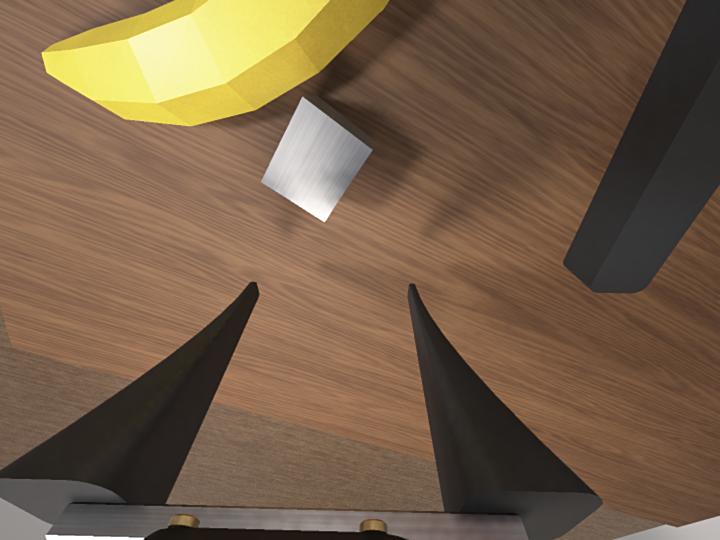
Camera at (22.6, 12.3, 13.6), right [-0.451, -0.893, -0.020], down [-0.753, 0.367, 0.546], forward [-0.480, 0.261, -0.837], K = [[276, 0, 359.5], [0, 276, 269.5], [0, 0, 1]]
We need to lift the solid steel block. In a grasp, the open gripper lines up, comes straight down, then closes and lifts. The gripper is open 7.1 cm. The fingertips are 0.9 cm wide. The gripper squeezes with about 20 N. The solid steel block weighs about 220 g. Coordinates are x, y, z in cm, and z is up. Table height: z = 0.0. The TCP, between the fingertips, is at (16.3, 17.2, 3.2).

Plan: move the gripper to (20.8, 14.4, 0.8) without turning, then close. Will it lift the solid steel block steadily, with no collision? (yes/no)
yes

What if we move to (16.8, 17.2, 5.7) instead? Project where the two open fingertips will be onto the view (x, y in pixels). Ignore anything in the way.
(228, 316) and (410, 318)

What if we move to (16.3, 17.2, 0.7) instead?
(273, 261) and (402, 262)

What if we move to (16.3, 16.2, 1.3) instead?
(285, 259) and (422, 260)

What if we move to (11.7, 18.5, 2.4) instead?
(293, 342) and (413, 344)

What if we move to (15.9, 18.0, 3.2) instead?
(249, 298) and (394, 300)

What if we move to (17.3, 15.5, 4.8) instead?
(262, 277) and (443, 279)
